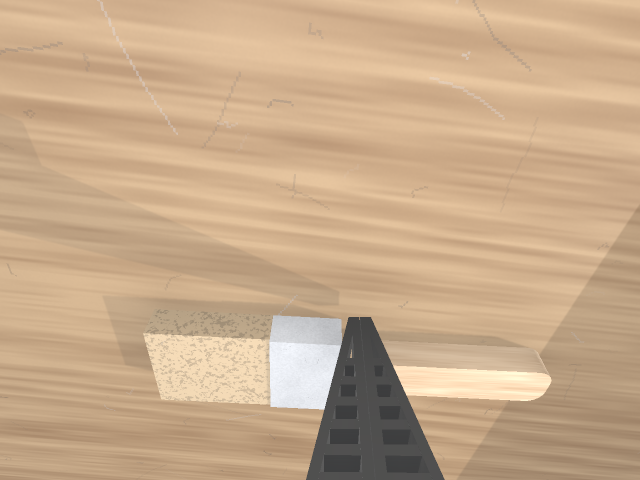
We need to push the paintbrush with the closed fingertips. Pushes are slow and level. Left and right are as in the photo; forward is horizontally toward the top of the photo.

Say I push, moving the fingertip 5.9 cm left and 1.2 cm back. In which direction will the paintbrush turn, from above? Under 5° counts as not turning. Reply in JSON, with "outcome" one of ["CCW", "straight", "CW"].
{"outcome": "CCW"}

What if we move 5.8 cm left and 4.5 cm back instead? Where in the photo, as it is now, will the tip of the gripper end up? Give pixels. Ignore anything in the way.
(217, 397)
